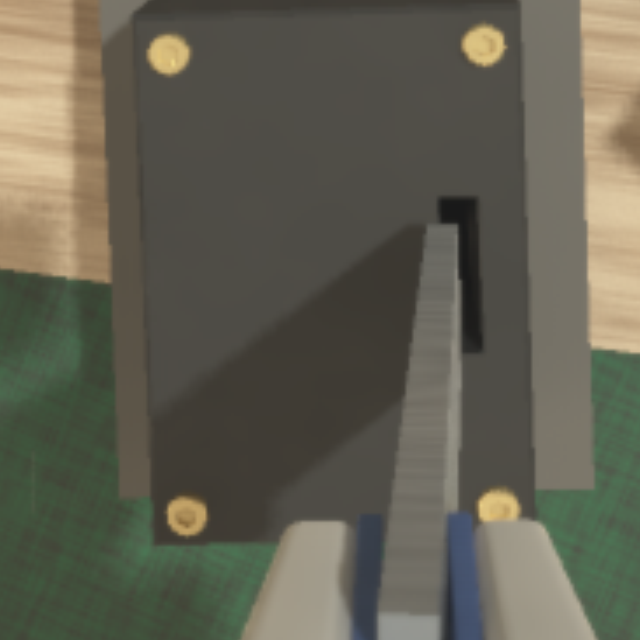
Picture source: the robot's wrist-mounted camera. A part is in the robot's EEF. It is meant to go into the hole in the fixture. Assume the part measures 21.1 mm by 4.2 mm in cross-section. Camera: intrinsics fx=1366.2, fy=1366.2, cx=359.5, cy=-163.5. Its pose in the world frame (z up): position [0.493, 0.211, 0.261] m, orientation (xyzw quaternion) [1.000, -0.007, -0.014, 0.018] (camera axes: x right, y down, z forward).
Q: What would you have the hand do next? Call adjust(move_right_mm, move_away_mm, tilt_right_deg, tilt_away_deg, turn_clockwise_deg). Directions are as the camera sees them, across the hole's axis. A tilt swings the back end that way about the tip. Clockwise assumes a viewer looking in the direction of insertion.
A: adjust(2.7, -0.2, 3, 2, -1)
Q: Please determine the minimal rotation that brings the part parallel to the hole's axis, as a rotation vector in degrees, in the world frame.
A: [2, 3, 0]
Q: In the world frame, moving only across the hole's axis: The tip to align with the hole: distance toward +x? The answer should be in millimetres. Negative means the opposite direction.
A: +2.6
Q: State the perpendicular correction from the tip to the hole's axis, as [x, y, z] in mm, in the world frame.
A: [2.6, 0.4, 0.0]
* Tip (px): (444, 299)
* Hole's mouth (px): (460, 276)
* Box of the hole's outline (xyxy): [439, 197, 482, 354]
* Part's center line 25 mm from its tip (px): (439, 370)
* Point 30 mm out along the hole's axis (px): (472, 365)
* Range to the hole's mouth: 20.5 cm
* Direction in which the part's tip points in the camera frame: [0.09, 0.00, 1.00]
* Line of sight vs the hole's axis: 20 degrees
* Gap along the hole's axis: 7.9 mm
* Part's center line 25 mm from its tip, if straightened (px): (451, 379)
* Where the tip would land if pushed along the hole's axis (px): (442, 279)
